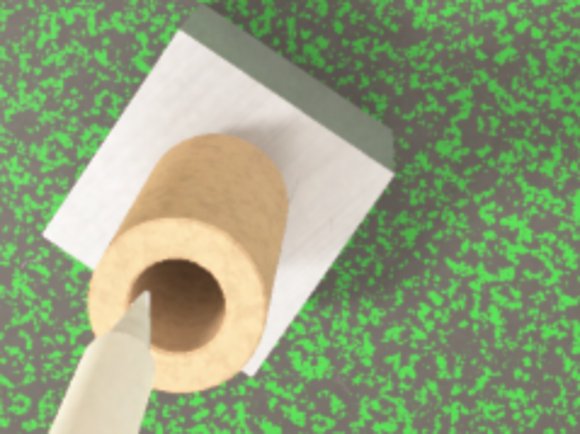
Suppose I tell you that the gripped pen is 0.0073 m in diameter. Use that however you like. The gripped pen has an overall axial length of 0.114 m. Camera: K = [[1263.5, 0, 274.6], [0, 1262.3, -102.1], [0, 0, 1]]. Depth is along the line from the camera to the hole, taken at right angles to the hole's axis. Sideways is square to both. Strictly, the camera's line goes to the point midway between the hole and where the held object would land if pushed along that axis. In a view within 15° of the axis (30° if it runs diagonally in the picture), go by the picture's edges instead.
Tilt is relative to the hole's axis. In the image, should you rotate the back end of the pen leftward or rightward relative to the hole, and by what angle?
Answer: Leftward, 2°
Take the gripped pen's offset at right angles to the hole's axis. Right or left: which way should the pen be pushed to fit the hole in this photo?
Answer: It should be pushed to the right.
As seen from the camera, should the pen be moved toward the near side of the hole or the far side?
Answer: far
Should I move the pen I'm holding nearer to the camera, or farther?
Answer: I should move it farther.
